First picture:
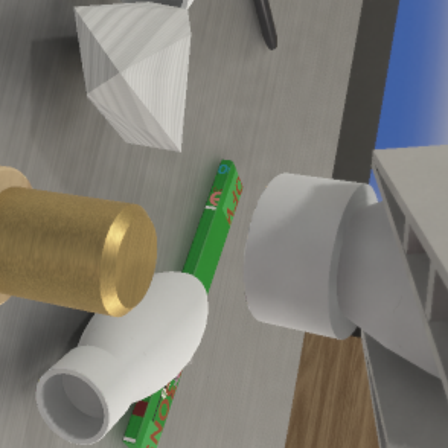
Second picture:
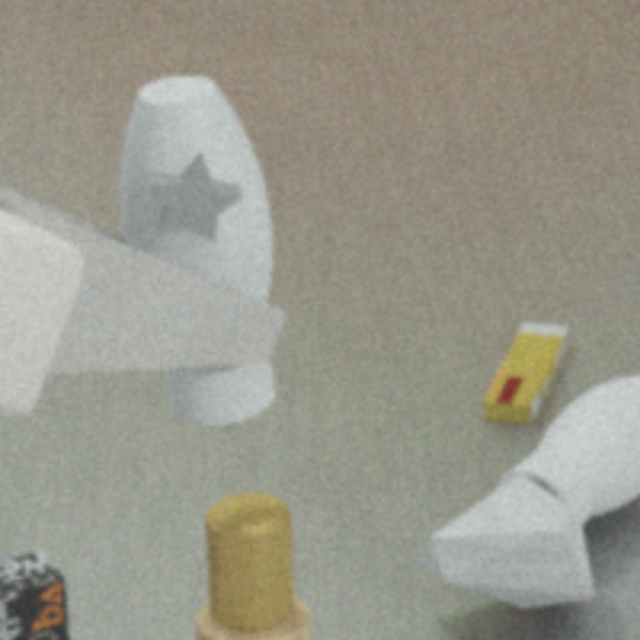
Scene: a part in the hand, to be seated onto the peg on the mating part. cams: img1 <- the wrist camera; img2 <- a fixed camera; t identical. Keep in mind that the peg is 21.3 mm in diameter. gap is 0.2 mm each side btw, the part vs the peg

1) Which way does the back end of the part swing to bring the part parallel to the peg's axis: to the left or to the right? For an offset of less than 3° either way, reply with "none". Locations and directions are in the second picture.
Right
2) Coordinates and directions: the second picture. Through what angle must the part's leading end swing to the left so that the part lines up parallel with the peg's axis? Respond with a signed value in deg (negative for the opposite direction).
5
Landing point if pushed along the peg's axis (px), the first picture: (133,224)
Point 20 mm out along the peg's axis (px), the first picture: (238,279)
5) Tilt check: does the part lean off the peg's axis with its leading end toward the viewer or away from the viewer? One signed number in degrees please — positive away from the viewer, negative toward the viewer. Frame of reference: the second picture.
2
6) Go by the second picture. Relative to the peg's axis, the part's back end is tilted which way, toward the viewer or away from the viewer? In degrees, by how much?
2° toward
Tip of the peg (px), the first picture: (137,262)
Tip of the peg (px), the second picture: (248,508)
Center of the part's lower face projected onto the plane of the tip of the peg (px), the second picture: (227,498)
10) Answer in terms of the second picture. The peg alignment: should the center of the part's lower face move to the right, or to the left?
Right
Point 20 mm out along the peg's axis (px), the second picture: (245,436)
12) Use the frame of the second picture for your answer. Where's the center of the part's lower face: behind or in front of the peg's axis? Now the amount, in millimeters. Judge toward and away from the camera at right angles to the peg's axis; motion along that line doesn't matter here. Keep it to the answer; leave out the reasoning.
6.2 mm behind
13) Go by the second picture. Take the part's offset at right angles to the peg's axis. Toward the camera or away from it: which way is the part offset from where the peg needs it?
Away
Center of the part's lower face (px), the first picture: (274,247)
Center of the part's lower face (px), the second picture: (223,401)
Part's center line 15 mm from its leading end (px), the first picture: (360,262)
